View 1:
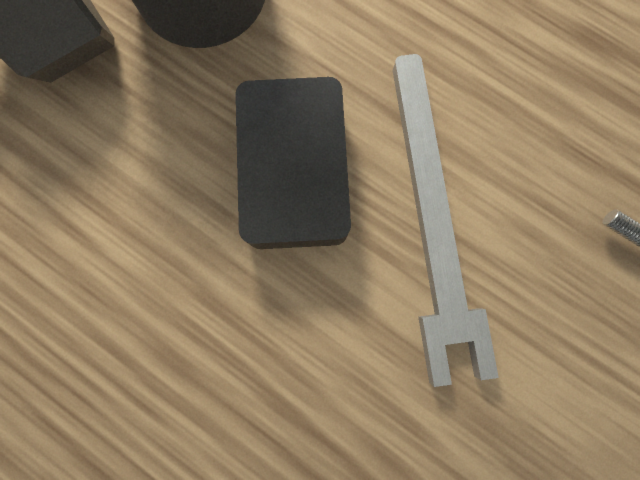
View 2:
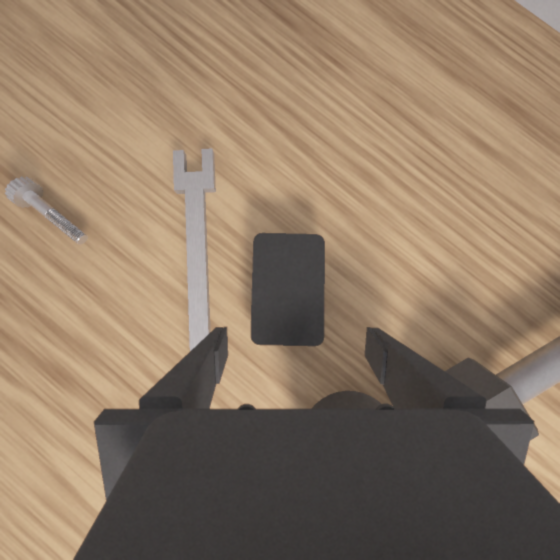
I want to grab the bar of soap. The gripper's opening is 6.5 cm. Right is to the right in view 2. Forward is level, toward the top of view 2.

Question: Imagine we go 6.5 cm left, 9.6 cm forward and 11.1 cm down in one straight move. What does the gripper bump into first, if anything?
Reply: The bar of soap
